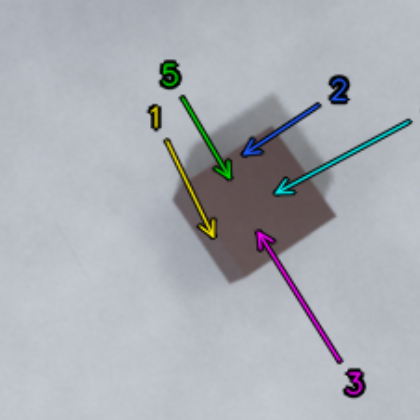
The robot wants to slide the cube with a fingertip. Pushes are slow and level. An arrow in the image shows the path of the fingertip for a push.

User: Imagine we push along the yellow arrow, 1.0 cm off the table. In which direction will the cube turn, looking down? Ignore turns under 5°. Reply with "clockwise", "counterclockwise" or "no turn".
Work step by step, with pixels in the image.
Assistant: The push goes from (166, 141) to (213, 236).
In the image, it goes mostly down.
The center of mass is at (250, 207). Projected to the push's height, it's at (246, 210).
The push's line passes left of the center of mass.
Pushing down, left of the center of mass, turns it counterclockwise.
Answer: counterclockwise
